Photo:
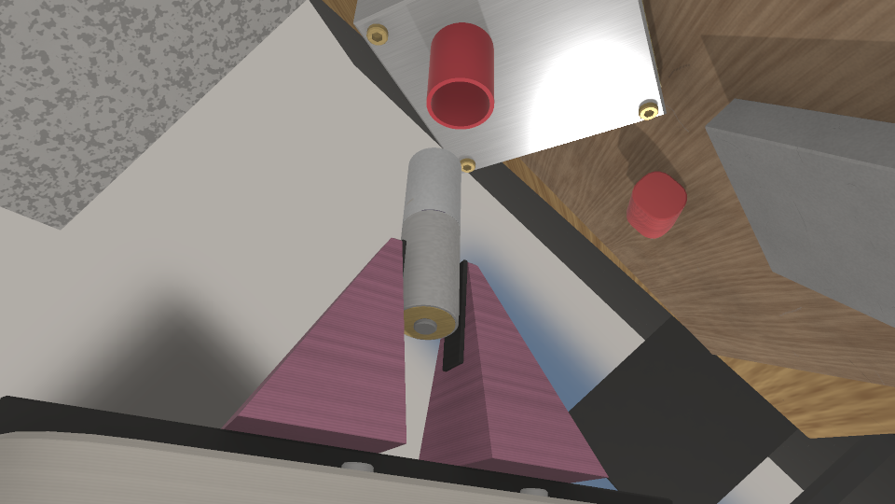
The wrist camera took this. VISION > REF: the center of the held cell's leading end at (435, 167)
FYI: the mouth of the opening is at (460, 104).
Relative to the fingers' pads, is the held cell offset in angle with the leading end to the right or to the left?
Right

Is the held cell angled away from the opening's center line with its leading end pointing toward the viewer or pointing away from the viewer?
Away

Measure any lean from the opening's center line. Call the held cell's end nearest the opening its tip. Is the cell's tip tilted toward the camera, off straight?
No.
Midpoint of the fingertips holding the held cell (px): (428, 256)
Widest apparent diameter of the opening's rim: 59 px
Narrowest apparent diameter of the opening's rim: 45 px
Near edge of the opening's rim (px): (461, 81)
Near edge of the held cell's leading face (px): (435, 146)
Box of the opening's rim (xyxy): [430, 81, 489, 126]
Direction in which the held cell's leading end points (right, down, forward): [0.03, -0.78, 0.62]

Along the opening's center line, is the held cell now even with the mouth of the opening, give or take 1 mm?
No
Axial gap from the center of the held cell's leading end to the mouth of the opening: 24.0 mm
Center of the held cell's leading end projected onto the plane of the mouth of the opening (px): (439, 104)
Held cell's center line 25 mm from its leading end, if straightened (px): (430, 245)
